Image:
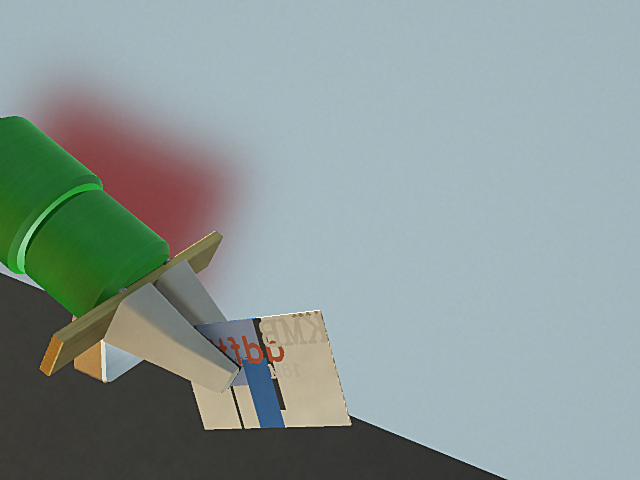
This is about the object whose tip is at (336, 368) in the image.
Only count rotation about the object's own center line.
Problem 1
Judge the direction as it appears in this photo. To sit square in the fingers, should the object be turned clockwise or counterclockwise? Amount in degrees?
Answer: 7.2 deg counterclockwise
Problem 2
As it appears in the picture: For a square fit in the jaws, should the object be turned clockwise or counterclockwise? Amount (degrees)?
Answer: 7.2 deg counterclockwise
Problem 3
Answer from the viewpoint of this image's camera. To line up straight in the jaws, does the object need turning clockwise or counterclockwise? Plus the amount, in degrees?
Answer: 7.2 deg counterclockwise
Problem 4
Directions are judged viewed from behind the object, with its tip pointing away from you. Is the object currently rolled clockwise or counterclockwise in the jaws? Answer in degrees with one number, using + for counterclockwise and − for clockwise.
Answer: +7.2
